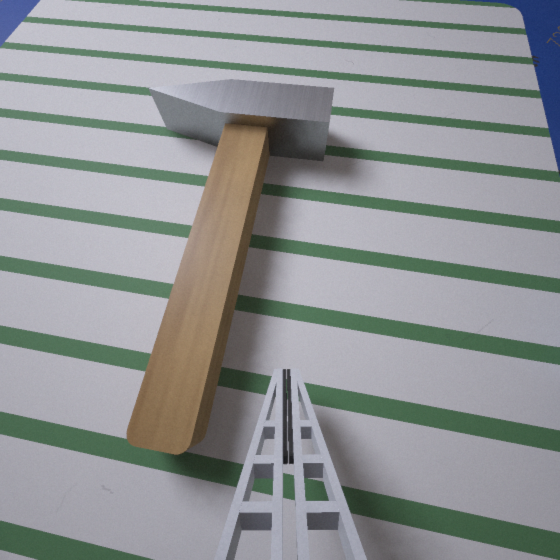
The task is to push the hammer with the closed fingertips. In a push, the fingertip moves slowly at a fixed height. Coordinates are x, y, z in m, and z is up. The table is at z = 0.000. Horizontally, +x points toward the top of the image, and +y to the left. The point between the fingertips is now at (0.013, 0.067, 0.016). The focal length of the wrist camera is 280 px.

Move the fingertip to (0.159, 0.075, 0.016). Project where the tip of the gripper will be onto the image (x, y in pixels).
(271, 112)

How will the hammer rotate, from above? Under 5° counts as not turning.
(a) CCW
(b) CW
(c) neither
a

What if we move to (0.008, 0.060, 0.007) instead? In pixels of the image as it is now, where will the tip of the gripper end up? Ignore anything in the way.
(303, 386)

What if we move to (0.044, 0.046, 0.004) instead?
(331, 305)

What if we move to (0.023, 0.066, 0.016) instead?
(290, 345)

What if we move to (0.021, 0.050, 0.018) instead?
(330, 351)

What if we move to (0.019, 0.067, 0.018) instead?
(286, 356)
